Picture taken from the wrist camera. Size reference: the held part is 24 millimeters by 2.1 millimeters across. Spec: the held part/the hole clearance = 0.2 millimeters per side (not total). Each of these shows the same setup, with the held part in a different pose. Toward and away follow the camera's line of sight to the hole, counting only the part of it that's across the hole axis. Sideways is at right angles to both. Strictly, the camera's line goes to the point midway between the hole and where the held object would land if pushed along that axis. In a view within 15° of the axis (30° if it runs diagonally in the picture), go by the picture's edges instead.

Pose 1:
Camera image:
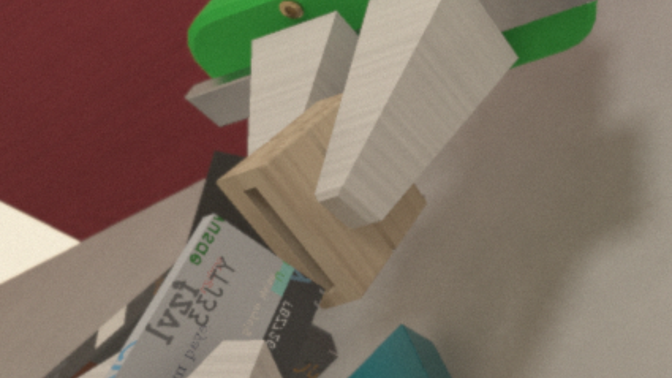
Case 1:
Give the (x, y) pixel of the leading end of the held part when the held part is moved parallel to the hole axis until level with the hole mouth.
x=281, y=242

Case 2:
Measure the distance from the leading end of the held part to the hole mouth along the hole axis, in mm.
4 mm

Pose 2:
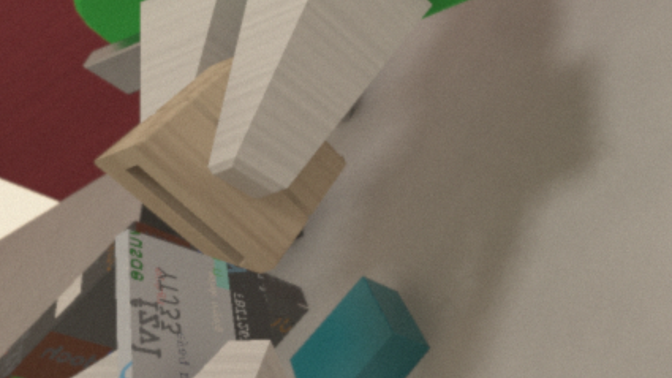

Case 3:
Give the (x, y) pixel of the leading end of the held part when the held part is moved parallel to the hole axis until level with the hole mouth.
x=219, y=227

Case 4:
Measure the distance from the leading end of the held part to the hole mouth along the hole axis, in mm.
7 mm

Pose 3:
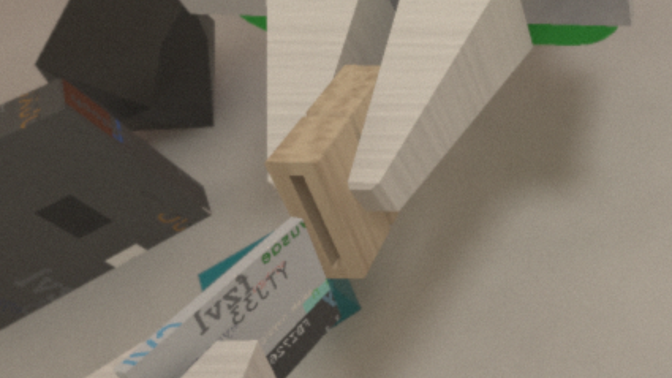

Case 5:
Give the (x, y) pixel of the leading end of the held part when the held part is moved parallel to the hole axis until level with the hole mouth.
x=343, y=227

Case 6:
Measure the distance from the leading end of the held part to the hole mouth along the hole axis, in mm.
10 mm

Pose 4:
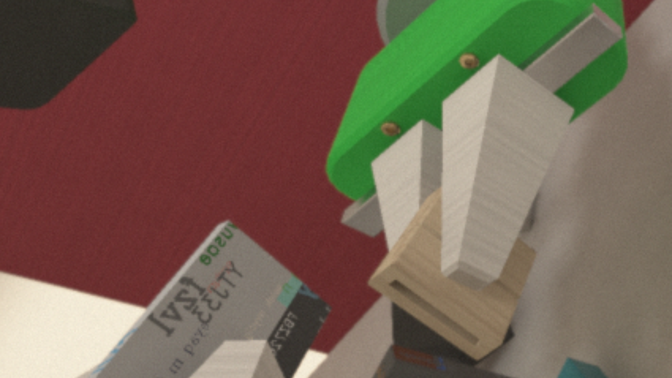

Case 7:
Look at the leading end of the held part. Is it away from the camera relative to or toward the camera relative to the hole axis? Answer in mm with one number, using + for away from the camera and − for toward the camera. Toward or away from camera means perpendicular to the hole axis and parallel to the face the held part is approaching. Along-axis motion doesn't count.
-13

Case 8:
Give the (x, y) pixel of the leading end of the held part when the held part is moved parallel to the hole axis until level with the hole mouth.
x=330, y=210

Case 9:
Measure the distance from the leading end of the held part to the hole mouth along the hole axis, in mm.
18 mm

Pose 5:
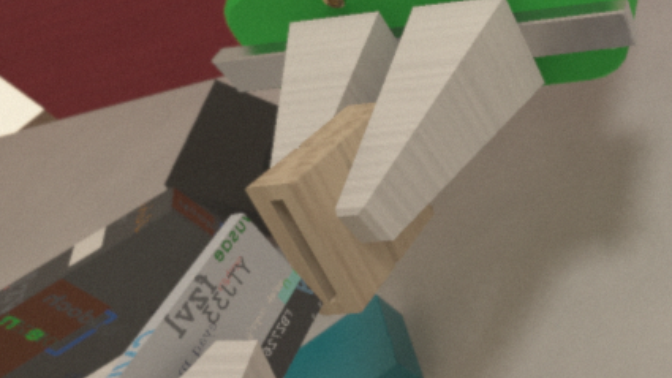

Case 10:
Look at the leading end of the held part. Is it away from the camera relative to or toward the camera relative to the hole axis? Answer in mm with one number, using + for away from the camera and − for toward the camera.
-2

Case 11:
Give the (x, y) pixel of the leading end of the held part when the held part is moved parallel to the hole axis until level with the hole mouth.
x=300, y=240

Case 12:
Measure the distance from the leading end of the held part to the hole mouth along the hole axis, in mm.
6 mm
